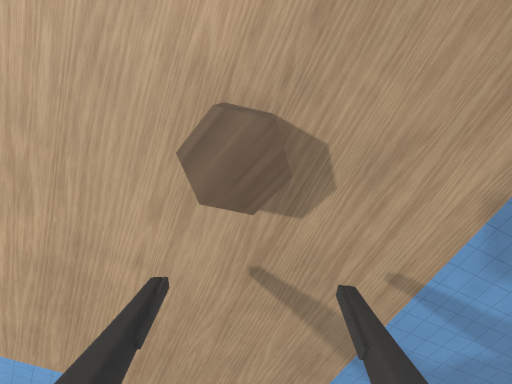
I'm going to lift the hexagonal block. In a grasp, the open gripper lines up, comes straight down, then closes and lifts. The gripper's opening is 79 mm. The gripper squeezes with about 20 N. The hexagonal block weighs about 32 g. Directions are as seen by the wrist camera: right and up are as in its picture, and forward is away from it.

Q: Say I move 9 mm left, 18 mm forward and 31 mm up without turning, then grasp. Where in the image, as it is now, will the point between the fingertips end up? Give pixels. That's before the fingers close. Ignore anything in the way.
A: [236, 216]

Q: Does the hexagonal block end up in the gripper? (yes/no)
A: no
